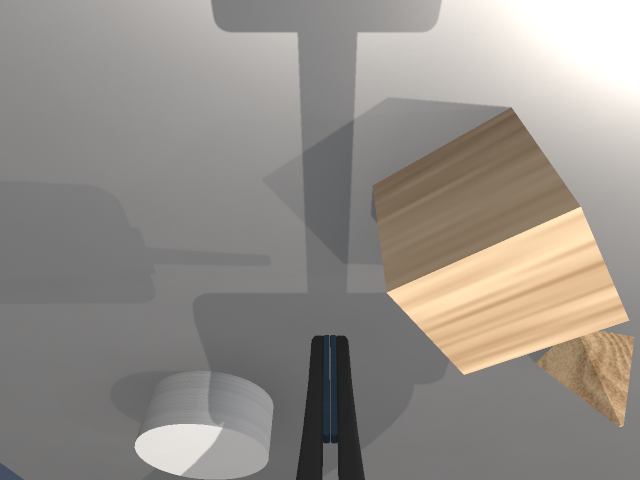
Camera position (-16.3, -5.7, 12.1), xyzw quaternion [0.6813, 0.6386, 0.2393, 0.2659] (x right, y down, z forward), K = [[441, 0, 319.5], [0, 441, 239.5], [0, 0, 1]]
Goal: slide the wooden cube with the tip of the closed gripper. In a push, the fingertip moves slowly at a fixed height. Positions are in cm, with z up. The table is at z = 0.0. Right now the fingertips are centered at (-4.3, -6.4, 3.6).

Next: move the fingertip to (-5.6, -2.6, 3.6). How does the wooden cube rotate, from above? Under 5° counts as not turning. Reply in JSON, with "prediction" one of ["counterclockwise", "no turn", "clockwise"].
{"prediction": "counterclockwise"}

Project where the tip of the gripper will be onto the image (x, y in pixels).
(452, 310)

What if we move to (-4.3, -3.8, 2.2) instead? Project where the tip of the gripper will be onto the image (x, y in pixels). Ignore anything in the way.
(403, 303)

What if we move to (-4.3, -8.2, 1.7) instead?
(277, 297)

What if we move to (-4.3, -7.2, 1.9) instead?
(307, 301)

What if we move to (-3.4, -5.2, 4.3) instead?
(365, 371)

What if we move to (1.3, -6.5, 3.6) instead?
(334, 419)
